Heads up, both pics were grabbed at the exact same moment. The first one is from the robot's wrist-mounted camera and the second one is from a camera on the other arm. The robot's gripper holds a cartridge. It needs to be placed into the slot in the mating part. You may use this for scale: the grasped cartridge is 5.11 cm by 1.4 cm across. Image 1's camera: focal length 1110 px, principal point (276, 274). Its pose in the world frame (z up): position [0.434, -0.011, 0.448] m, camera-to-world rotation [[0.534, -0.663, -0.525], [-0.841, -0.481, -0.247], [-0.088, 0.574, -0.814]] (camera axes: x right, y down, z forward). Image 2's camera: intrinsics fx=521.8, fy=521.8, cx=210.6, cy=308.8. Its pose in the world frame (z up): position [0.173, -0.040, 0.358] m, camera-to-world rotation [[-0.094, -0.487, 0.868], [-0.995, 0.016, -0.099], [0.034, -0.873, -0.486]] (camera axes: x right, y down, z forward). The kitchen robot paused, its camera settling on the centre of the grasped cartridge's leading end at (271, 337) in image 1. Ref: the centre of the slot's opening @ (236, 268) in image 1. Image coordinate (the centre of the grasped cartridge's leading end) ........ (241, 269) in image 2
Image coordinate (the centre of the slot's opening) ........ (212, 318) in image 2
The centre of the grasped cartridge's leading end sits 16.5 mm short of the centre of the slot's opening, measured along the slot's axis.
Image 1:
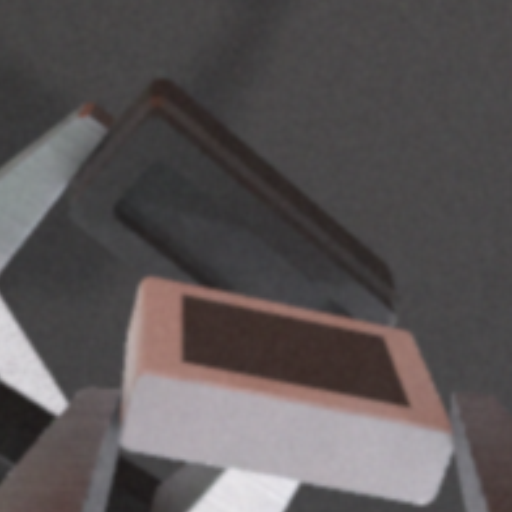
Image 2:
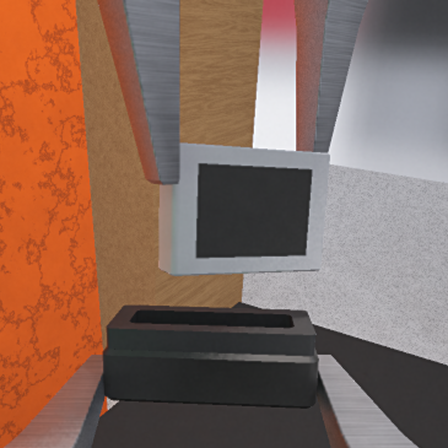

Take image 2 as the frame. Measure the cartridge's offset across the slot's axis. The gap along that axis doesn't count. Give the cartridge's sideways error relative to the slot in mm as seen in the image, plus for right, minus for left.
+9.1 mm

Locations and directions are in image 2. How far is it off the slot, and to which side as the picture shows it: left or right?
9.1 mm to the right

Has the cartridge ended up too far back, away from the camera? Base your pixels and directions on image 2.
No

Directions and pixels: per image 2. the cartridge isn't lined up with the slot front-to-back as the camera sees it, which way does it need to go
back, away from the camera

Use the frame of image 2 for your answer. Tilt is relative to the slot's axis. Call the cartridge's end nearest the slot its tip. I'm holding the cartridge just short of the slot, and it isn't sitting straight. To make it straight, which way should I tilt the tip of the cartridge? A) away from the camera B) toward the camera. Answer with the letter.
A

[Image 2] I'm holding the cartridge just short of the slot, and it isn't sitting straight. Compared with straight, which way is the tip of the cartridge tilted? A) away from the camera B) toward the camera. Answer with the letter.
B

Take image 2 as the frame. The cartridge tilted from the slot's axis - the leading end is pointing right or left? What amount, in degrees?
Left, 1 degree

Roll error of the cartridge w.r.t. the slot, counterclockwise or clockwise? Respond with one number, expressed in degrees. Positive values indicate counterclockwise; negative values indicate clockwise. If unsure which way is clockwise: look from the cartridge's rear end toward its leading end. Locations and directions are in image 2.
27

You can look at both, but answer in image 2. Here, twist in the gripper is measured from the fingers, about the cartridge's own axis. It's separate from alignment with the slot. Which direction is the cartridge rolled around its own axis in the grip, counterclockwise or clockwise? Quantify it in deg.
Clockwise, 15 degrees
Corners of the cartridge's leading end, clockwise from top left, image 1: (144, 277), (411, 333), (390, 394), (129, 341)
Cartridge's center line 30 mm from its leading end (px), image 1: (286, 420)
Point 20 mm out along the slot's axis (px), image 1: (236, 313)
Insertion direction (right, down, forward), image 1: [-0.03, -0.41, 0.91]
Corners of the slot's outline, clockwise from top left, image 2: (137, 309), (291, 314), (295, 328), (127, 322)
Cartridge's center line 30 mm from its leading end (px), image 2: (246, 170)
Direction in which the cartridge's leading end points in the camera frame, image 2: [-0.03, 0.97, 0.23]
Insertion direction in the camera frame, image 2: [-0.01, 0.96, 0.28]
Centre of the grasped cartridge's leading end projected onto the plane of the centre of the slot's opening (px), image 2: (240, 320)
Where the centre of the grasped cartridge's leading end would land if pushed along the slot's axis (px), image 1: (269, 298)
